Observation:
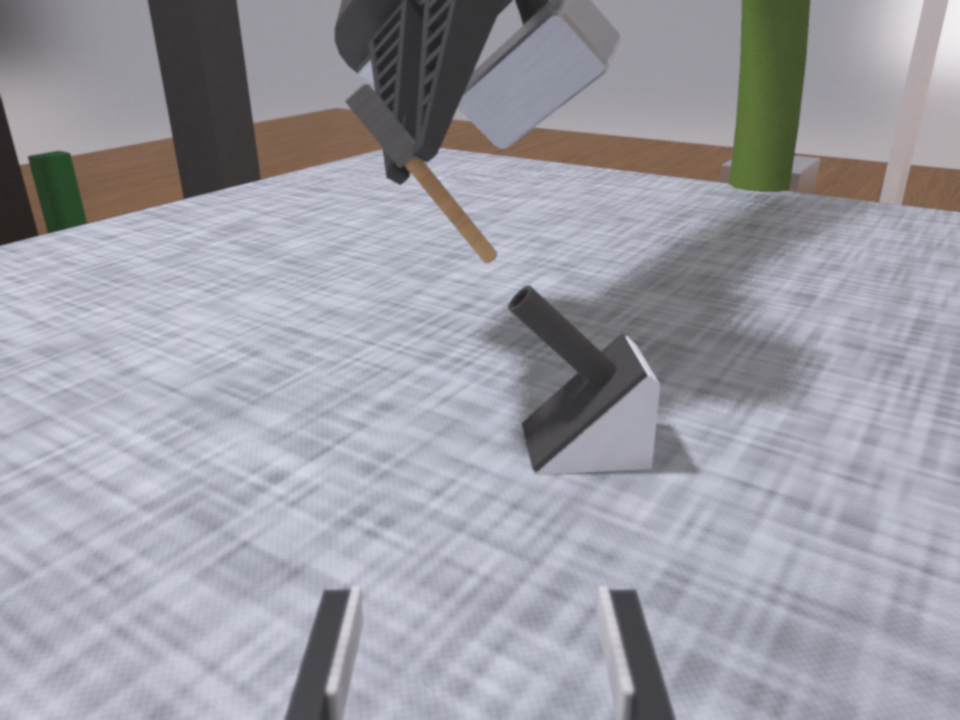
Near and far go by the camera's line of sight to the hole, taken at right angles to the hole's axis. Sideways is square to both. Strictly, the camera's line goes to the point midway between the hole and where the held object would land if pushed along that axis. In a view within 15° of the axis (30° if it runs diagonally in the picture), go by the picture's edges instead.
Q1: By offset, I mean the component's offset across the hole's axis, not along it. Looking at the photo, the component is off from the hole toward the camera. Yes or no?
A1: No

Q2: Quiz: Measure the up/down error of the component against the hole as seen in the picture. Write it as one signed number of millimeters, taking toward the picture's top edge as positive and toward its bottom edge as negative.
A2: +3 mm

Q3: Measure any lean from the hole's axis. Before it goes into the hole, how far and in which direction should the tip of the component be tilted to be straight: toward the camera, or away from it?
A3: 7° away from the camera

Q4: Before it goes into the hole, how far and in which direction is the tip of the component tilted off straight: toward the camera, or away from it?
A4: 7° toward the camera

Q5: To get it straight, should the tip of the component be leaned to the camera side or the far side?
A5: Lean it 7° to the far side.

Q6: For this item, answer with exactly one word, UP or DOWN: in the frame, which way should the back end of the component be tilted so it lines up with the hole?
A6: DOWN

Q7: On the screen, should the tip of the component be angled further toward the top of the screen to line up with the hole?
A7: Yes

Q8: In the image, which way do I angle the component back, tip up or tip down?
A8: Tip up
